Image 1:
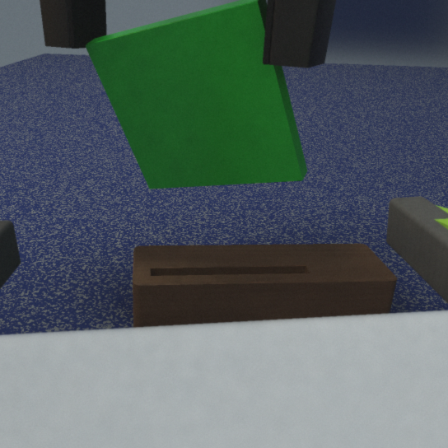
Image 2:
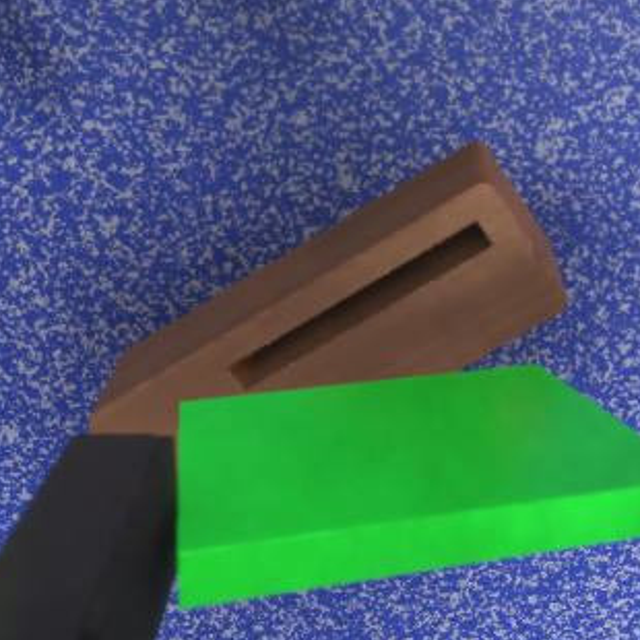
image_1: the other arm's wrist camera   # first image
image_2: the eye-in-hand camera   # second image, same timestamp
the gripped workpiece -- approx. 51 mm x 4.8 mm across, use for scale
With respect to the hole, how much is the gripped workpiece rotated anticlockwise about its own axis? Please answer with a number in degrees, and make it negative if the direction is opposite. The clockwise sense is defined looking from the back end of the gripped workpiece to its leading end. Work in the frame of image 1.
-33
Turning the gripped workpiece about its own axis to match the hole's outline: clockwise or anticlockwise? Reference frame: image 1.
Anticlockwise
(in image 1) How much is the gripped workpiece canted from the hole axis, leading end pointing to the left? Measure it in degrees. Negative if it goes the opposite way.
-20
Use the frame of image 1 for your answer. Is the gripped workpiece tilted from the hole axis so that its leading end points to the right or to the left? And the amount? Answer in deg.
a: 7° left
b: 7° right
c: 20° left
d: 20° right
d
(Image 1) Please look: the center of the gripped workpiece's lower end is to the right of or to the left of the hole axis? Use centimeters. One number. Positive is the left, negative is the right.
+0.42
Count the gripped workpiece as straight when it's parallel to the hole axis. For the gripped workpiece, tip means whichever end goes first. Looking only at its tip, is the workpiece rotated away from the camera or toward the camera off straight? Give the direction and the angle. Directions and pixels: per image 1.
Away from the camera, 12°
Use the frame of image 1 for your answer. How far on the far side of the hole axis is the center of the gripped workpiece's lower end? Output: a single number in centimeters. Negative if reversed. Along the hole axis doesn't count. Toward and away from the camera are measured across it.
-0.18
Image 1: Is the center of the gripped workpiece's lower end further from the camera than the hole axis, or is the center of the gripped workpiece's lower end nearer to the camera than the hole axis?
Nearer
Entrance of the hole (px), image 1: (230, 270)
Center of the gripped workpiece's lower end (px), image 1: (222, 181)
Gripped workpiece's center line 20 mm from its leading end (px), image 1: (201, 120)
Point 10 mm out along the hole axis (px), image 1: (232, 242)
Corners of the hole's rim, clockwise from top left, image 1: (150, 267), (305, 265), (310, 272), (150, 275)
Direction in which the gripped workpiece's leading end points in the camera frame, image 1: [0.32, 0.78, 0.54]
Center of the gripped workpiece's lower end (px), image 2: (366, 399)
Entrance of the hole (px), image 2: (357, 308)
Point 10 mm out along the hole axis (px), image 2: (353, 340)
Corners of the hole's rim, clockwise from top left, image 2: (226, 369), (476, 221), (493, 246), (244, 391)
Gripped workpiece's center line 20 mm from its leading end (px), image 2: (397, 445)
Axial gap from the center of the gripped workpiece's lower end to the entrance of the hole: 3.04 cm
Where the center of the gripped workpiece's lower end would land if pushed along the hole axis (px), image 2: (375, 291)
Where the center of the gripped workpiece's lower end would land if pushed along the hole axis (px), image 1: (217, 271)
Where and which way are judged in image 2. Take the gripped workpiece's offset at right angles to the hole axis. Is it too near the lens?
Yes
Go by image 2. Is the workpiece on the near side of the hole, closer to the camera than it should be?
Yes
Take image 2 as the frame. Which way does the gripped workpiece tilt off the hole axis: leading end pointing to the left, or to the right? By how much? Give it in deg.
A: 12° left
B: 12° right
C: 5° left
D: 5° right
A
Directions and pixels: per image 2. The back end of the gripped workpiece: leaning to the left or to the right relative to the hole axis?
Right
